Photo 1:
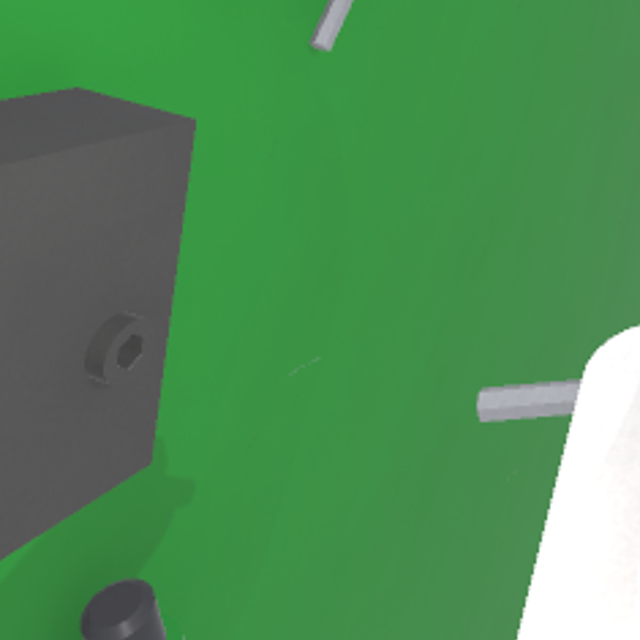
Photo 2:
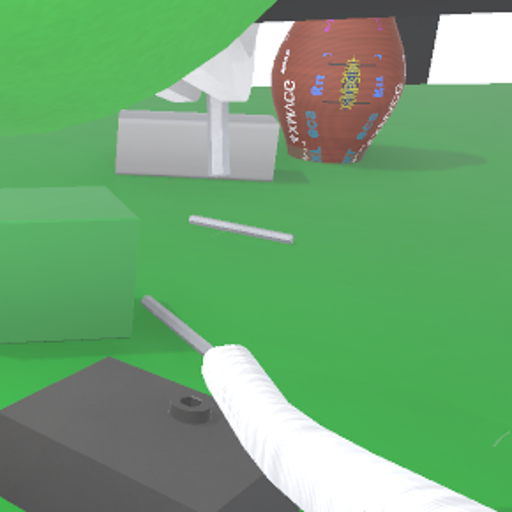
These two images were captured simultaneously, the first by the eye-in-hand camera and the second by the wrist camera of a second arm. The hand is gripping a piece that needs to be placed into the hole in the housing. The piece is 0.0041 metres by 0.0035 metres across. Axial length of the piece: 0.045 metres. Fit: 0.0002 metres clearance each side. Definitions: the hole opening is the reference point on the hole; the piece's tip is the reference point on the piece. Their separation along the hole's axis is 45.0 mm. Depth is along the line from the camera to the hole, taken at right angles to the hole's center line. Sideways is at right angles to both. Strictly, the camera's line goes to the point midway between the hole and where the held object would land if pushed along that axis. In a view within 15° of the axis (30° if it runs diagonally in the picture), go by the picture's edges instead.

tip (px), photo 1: (480, 405)
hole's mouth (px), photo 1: (130, 351)
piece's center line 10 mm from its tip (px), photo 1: (560, 397)
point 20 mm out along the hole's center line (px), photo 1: (264, 397)
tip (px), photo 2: (219, 175)
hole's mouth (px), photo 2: (191, 401)
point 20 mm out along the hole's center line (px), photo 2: (200, 310)
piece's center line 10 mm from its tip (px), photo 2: (218, 124)
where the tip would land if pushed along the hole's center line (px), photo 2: (196, 383)
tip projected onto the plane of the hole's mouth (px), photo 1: (178, 306)
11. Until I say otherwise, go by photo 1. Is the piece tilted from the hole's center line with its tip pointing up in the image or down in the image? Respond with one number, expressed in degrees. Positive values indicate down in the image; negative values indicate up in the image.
21
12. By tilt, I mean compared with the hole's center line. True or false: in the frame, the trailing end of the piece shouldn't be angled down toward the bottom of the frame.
False
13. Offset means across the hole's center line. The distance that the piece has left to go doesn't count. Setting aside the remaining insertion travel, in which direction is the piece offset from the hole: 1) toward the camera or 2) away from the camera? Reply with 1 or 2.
2
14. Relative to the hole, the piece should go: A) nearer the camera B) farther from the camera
A
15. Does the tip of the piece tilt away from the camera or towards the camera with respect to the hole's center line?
towards
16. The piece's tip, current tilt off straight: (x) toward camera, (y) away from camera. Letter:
x
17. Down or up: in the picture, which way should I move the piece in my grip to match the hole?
down
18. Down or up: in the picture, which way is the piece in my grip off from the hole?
up
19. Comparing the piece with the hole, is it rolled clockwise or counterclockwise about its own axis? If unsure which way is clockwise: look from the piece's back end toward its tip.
counterclockwise
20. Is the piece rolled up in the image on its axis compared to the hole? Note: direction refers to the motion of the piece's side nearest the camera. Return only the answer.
no
